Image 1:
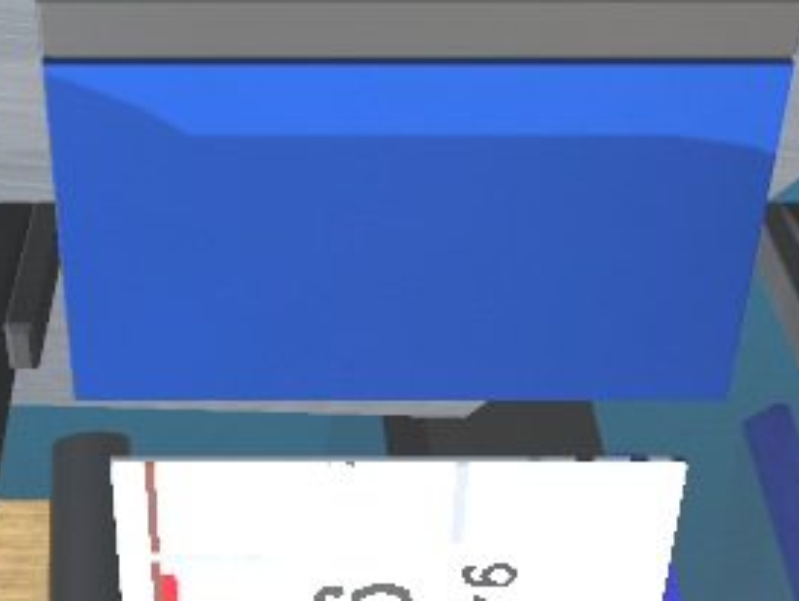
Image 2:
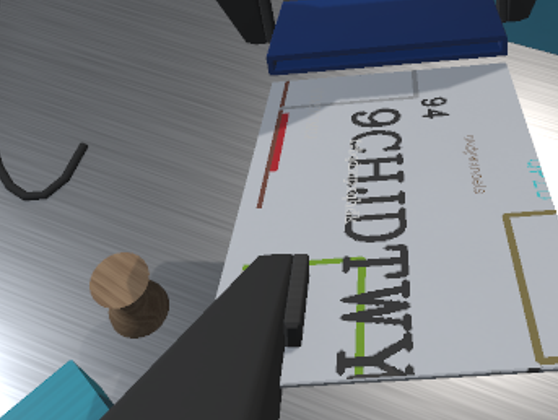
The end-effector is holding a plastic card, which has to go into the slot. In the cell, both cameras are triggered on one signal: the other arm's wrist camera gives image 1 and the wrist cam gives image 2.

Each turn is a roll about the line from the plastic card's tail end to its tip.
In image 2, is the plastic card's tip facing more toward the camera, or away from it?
away
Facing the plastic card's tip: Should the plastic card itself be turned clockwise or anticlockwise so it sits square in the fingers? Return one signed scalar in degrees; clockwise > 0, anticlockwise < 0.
-6
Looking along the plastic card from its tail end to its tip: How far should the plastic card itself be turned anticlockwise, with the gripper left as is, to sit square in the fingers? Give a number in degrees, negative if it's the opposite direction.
-6
